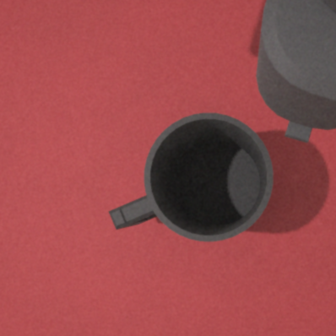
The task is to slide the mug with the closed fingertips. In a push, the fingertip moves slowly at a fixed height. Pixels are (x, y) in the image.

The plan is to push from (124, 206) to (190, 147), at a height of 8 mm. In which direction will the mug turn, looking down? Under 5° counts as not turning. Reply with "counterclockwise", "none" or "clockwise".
clockwise
